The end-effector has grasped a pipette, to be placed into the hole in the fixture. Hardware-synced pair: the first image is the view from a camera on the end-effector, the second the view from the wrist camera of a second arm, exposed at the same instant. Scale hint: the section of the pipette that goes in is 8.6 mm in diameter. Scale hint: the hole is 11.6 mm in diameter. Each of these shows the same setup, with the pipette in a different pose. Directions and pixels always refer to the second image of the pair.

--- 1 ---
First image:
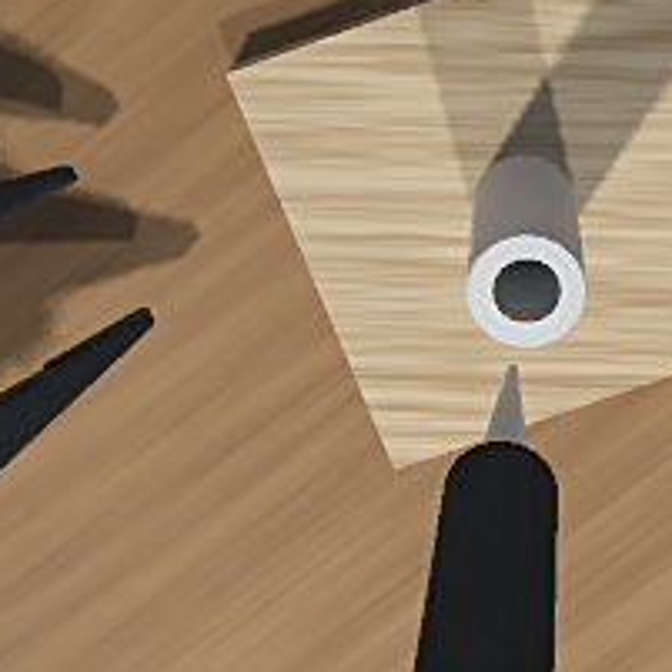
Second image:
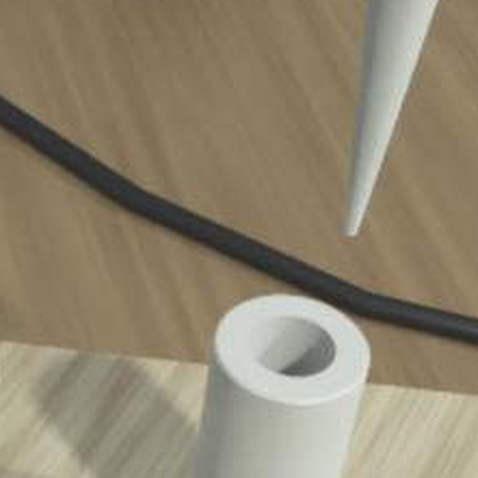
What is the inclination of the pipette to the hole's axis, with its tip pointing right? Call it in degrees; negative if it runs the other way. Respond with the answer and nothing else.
0
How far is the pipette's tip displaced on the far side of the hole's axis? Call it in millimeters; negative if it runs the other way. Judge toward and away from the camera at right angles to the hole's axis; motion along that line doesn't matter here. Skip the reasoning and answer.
-3.3
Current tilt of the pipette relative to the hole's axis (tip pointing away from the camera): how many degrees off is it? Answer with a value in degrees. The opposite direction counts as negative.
+2
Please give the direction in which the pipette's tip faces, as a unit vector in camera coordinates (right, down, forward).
[-0.06, 0.62, 0.78]

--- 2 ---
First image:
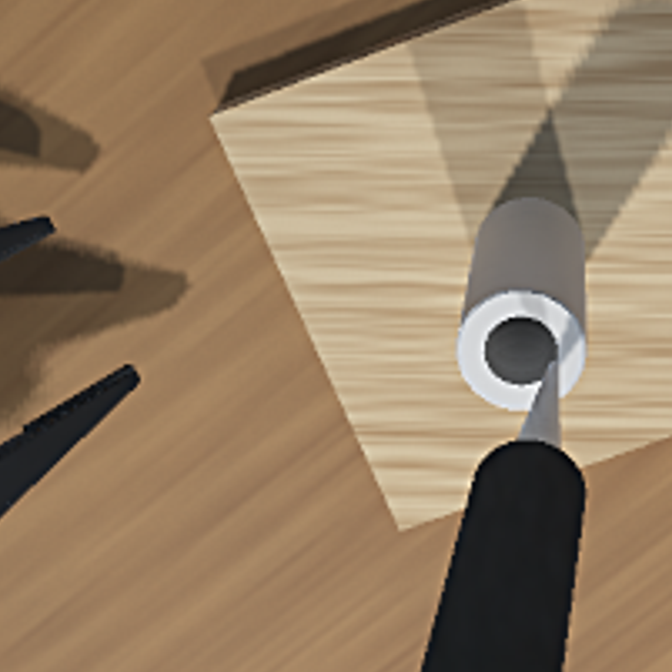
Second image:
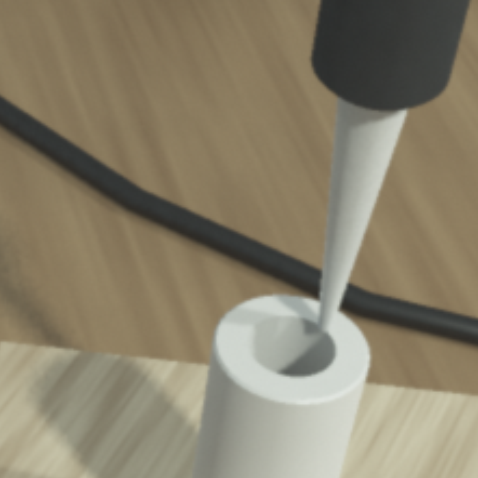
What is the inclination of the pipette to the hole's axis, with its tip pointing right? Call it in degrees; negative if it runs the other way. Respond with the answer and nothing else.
+1
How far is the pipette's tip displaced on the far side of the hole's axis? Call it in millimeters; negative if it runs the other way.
+4.4
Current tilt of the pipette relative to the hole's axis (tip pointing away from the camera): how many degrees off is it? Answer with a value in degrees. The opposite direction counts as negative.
+4
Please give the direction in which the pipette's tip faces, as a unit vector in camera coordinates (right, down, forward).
[-0.05, 0.60, 0.80]
